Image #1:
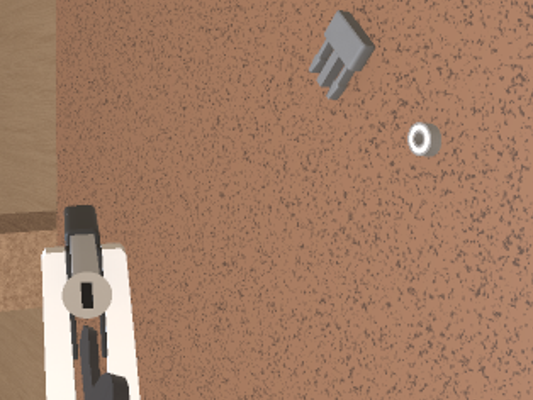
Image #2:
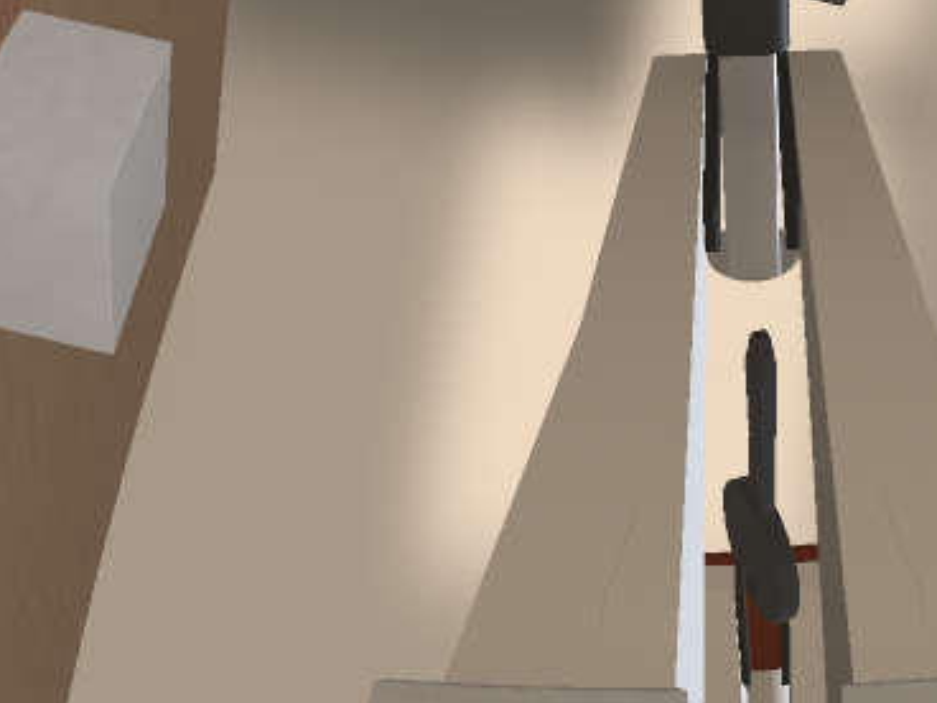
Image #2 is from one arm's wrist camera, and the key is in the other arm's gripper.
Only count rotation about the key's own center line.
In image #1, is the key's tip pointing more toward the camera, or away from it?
Away

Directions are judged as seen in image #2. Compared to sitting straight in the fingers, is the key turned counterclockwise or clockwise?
Counterclockwise

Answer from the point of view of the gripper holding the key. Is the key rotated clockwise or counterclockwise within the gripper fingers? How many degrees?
21.6 degrees clockwise
